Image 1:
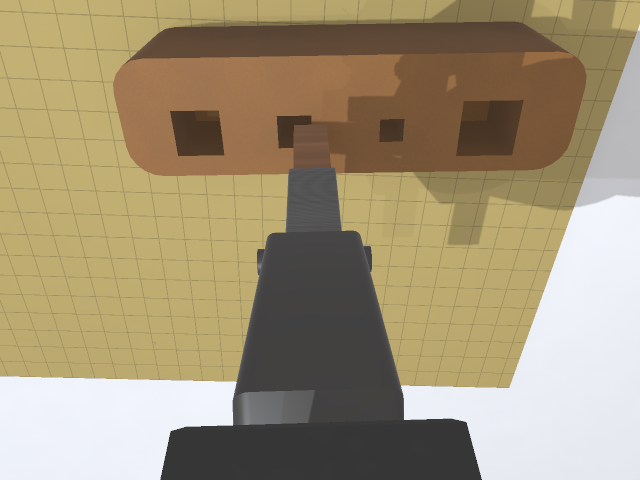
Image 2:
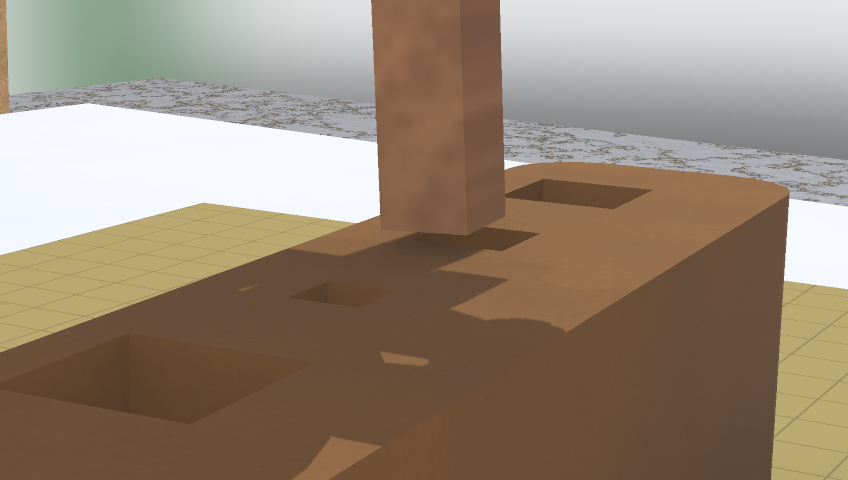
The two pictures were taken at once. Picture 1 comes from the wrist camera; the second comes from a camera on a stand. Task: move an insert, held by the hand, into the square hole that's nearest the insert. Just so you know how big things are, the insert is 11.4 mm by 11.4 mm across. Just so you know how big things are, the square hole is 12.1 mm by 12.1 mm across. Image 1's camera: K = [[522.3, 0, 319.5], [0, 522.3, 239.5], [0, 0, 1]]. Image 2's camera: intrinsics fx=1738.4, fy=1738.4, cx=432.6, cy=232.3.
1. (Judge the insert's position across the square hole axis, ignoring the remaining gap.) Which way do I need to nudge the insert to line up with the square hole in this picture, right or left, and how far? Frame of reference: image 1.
Left, 5.8 mm
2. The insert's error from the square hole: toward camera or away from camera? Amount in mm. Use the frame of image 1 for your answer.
Away from camera, 1.4 mm.
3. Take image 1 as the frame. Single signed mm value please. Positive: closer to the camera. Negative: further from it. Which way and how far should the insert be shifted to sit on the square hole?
1.4
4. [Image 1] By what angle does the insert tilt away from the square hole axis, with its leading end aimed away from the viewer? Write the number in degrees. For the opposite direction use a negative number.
-2.7
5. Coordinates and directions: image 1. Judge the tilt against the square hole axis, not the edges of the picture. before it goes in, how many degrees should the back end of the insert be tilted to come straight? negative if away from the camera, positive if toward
+2.7°
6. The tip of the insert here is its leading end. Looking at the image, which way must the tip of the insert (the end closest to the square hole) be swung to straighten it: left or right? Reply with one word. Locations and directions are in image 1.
right
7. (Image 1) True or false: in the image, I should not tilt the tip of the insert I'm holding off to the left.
True
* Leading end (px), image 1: [310, 139]
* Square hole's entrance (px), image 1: [294, 132]
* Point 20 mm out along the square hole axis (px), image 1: [292, 155]
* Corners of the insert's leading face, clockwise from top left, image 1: [293, 125], [326, 124], [326, 153], [295, 154]
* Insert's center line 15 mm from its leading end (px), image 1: [311, 159]
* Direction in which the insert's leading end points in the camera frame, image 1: [-0.04, -0.60, 0.80]
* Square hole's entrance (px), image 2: [476, 236]
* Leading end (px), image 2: [444, 222]
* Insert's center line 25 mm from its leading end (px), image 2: [436, 16]
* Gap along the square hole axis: 2.5 mm
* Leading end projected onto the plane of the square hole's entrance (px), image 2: [443, 243]
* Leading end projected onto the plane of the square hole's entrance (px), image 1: [310, 136]
